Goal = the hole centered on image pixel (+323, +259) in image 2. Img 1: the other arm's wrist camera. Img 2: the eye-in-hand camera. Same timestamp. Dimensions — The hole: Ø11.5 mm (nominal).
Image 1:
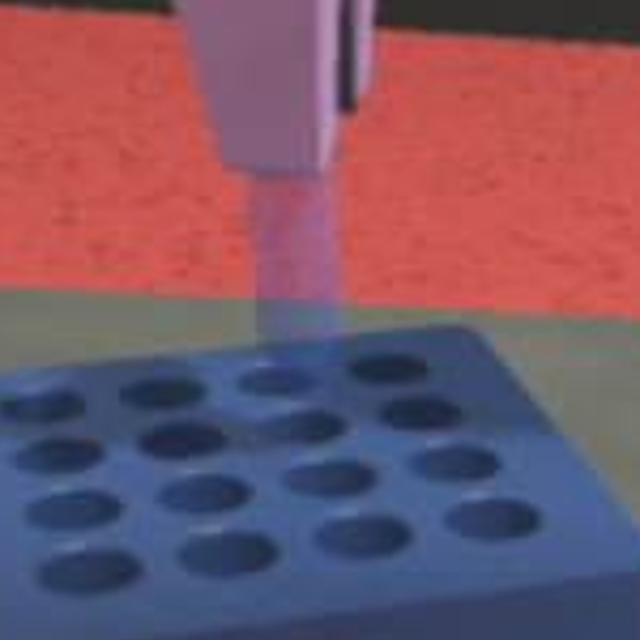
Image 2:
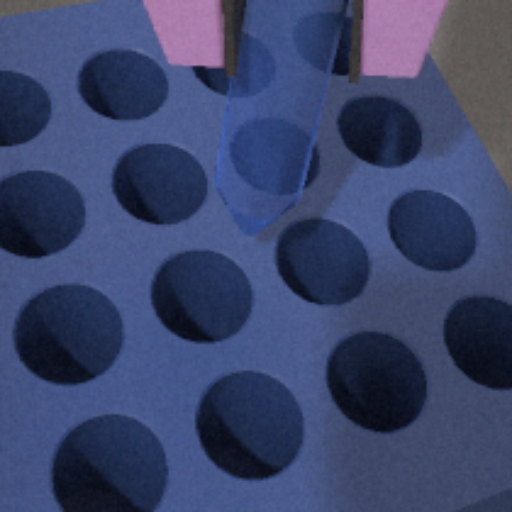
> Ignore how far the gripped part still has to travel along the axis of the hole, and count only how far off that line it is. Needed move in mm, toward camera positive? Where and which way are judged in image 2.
-5.5 mm

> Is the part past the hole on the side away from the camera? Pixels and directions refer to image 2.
No

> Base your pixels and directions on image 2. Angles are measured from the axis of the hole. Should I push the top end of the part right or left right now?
Right

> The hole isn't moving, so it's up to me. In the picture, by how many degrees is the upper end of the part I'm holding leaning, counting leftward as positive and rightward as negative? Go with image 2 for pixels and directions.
5°

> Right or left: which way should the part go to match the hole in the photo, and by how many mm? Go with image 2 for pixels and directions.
Right, 9.3 mm
